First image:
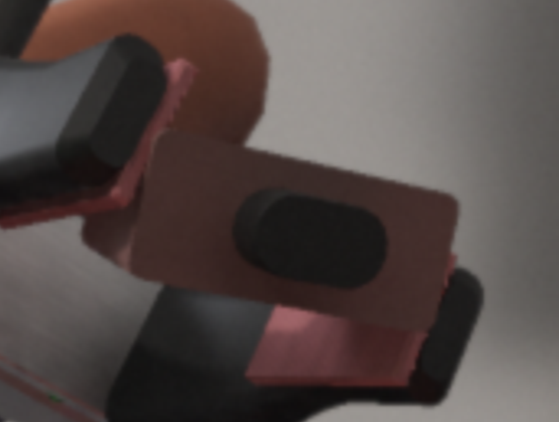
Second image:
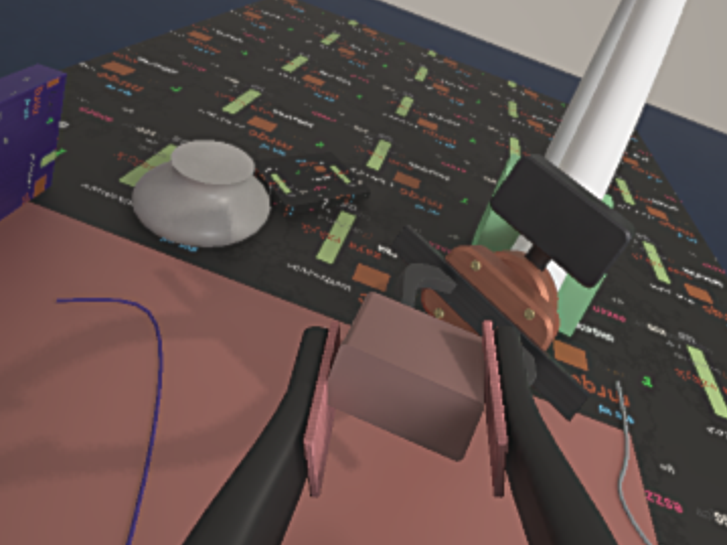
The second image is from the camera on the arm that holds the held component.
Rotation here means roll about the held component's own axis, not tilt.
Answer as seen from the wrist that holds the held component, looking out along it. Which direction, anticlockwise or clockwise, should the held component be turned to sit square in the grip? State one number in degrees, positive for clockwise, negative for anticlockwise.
-20
